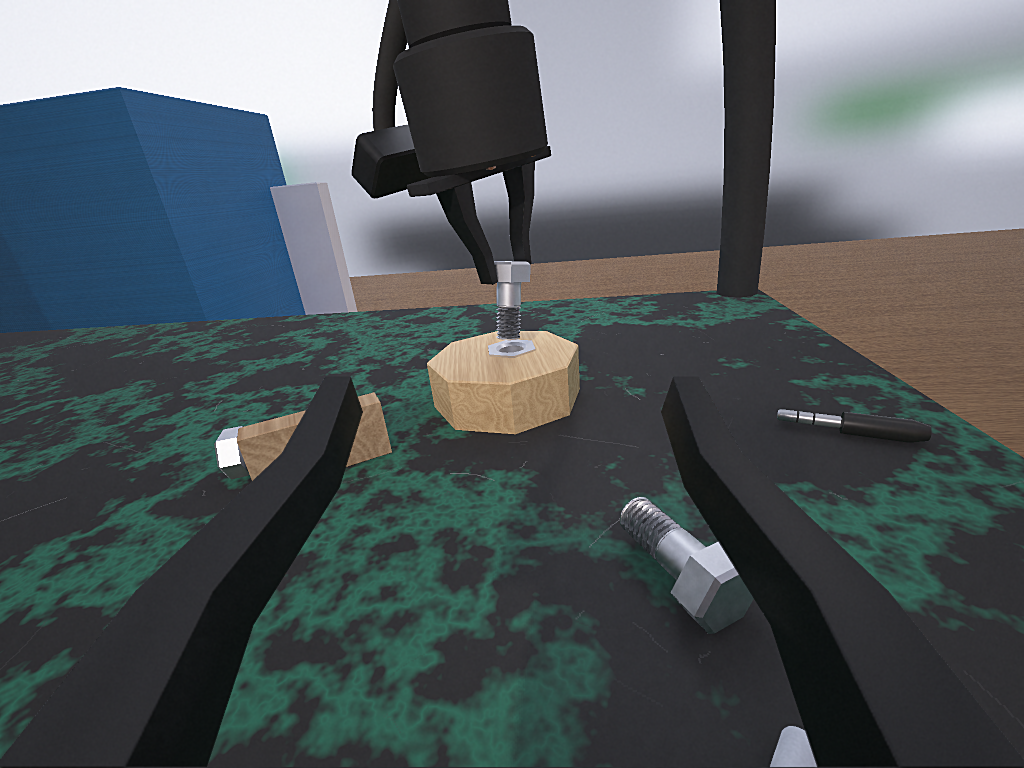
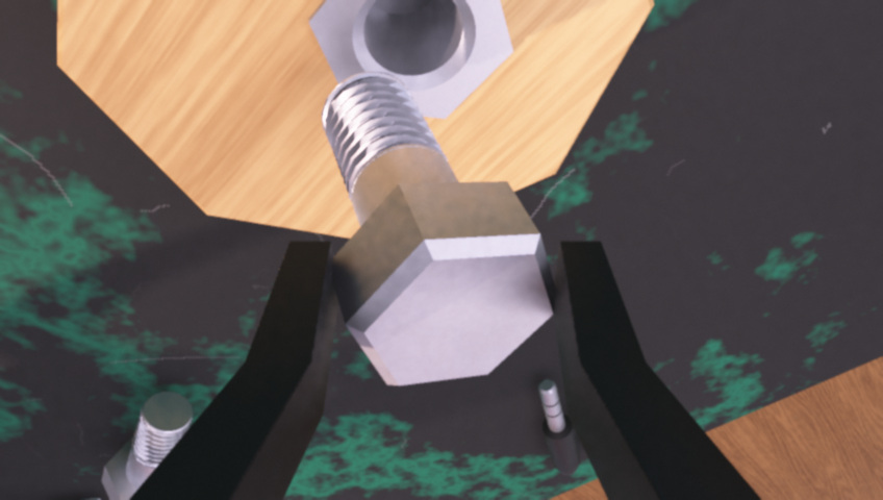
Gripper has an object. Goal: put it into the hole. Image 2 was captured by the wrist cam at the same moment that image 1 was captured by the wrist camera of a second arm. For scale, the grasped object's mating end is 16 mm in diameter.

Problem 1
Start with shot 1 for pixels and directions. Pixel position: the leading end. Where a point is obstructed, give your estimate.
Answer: (508, 338)
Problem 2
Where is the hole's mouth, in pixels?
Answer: (511, 347)
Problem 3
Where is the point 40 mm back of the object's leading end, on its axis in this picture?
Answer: (509, 275)
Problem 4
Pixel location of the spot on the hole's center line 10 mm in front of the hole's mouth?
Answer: (509, 333)
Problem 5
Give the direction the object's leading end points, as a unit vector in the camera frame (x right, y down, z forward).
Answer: [-0.01, 0.96, 0.27]
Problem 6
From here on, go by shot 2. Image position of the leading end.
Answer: (367, 111)
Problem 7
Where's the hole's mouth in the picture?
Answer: (414, 37)
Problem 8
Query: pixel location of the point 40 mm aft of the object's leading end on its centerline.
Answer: (441, 275)
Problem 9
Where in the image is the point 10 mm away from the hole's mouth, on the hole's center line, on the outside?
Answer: (421, 68)
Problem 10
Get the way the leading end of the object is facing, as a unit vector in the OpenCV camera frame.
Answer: [-0.31, -0.66, 0.68]
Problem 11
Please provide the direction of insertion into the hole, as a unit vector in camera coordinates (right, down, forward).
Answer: [-0.14, -0.70, 0.70]
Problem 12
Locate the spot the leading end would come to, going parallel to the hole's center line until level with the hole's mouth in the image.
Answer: (363, 78)
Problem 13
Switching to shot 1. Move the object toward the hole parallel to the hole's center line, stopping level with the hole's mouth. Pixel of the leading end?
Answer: (509, 353)
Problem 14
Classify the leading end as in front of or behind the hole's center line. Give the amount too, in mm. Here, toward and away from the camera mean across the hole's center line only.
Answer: In front, 12 mm
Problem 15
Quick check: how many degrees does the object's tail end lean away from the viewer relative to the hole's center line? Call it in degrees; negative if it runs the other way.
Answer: 8
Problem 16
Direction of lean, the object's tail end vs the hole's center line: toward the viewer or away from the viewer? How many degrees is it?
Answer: Away, 8 deg
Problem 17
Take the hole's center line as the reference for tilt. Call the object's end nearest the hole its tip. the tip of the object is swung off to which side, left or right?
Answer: left
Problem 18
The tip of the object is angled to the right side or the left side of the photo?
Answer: It is angled to the left side.
